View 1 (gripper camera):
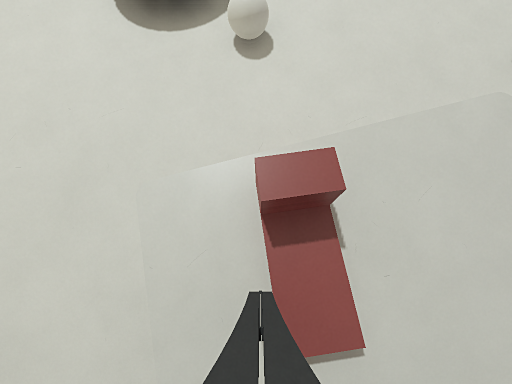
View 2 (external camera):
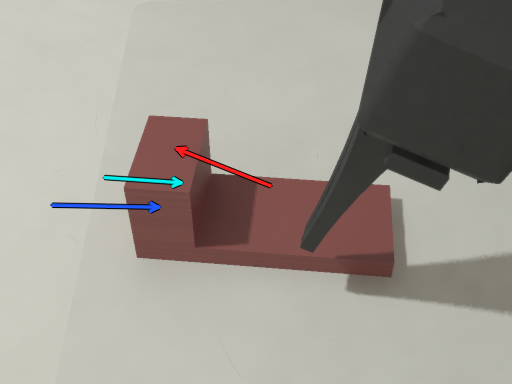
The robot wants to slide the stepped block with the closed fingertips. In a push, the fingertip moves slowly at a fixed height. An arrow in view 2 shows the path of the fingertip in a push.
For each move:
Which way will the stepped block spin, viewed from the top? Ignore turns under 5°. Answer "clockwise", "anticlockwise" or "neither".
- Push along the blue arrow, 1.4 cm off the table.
neither
